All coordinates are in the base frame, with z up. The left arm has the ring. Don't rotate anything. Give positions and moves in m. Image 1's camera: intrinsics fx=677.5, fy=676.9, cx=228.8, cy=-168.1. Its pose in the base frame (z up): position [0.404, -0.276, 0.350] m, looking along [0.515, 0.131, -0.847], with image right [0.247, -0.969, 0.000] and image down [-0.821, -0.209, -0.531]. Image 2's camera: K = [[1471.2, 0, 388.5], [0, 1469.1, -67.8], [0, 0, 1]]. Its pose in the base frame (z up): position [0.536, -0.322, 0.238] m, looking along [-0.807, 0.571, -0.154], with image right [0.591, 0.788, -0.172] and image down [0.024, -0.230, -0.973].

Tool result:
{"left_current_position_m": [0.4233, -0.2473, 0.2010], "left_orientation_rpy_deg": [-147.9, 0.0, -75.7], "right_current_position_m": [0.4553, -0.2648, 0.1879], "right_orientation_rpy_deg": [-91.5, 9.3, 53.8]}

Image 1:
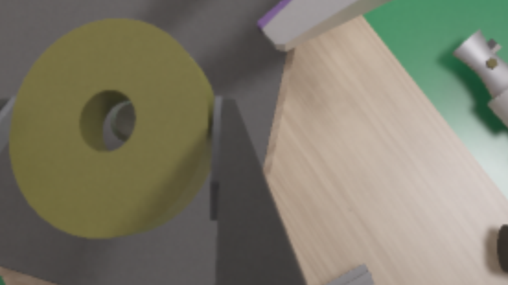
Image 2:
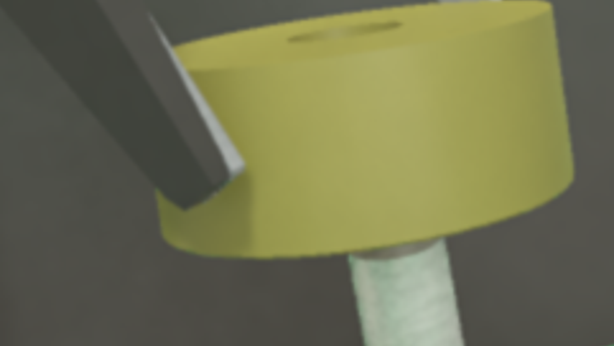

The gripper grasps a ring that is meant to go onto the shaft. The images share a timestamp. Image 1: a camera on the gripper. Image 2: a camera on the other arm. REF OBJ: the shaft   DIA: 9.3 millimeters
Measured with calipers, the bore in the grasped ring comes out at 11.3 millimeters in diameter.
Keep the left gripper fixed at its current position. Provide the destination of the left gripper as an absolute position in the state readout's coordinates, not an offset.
[0.4233, -0.2473, 0.2010]
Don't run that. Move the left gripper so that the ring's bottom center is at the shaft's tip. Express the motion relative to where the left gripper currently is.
[0.0024, 0.0006, -0.0026]
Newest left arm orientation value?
[-147.9, 0.0, -75.7]
